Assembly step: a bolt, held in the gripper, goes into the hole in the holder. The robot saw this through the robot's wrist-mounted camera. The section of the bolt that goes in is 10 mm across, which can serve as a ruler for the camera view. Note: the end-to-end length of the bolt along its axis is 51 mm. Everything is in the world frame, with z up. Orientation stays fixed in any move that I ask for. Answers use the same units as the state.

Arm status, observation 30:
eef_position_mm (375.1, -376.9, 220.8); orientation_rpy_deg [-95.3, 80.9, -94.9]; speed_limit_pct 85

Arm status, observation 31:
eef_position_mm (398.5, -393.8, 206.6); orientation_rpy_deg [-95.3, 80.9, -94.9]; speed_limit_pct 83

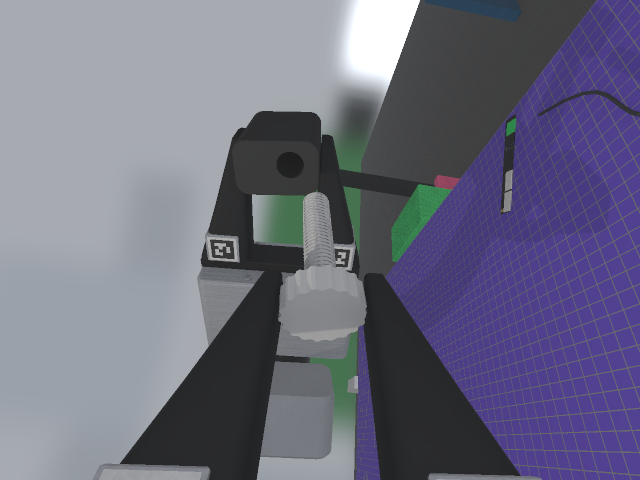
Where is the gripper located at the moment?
(398.5, -393.8, 206.6)
